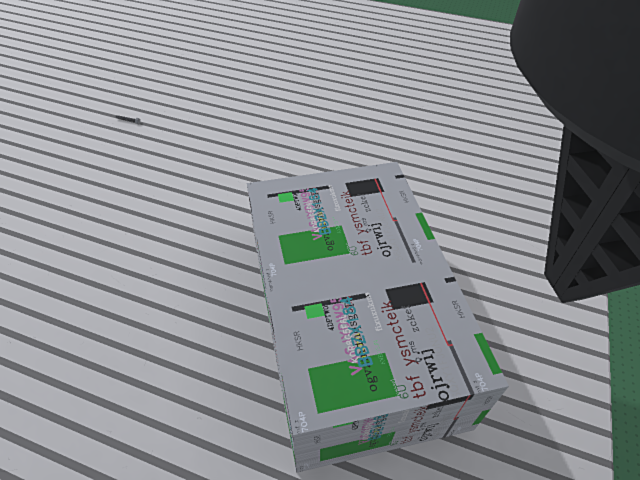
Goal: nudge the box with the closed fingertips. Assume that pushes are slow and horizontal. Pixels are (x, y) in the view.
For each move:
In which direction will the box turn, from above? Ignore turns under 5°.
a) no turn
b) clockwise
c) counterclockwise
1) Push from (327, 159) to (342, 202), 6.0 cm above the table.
a
